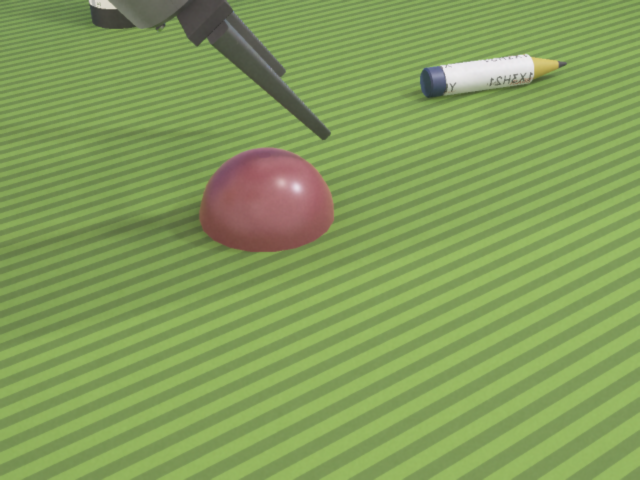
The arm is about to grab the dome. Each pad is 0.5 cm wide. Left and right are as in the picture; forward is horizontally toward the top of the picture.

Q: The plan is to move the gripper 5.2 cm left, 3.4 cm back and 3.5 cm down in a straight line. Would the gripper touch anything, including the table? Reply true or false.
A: true
